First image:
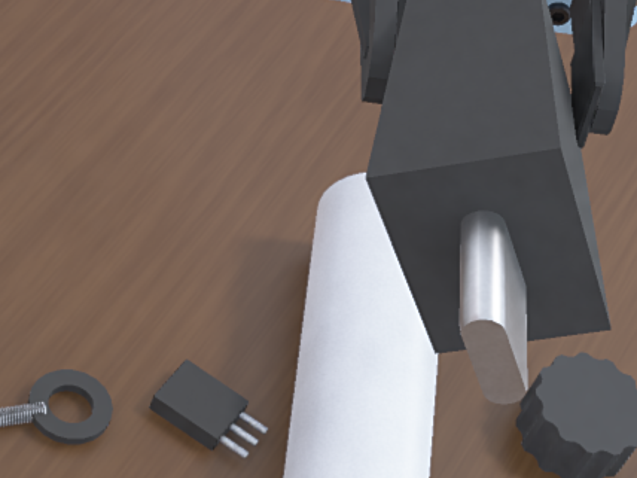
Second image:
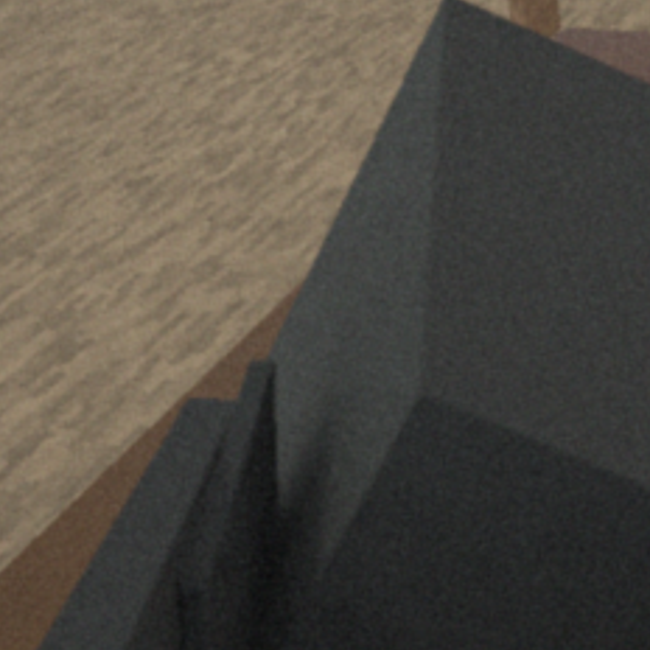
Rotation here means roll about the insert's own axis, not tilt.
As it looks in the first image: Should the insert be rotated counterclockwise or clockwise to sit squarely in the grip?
Clockwise
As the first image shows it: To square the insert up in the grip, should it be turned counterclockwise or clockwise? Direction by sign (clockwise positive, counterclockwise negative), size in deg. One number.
24
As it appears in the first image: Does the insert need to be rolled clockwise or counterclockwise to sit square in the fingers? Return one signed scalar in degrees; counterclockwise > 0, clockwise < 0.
-24
